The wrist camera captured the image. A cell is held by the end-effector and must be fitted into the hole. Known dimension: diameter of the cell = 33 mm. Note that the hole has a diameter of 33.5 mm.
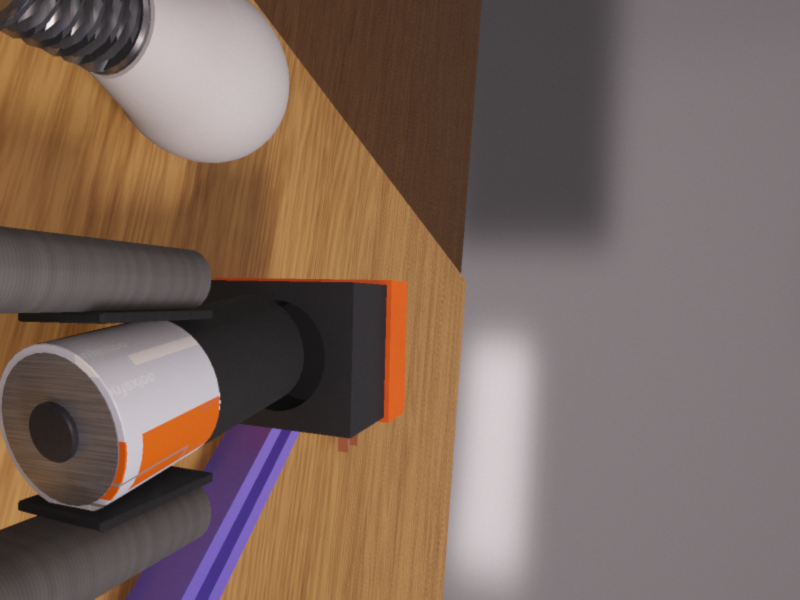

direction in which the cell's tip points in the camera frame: [0.33, -0.16, 0.93]
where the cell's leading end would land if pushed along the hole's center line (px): (261, 347)

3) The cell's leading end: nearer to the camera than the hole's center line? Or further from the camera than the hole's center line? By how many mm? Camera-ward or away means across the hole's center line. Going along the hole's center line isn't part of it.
4.6 mm further

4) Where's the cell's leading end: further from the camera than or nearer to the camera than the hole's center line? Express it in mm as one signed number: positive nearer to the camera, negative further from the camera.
-4.6

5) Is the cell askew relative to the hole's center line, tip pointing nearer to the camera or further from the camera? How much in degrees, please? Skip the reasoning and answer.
2° nearer

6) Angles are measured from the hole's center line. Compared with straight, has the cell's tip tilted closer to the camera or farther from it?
Closer to the camera.

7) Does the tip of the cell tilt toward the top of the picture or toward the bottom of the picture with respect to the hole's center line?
up
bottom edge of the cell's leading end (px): (269, 400)
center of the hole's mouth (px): (275, 355)
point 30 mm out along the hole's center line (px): (205, 368)
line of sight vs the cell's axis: 39°

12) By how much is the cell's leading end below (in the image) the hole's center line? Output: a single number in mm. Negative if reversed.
-3.0

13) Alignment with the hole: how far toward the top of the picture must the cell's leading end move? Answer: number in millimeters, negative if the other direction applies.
-3.0
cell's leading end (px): (256, 348)
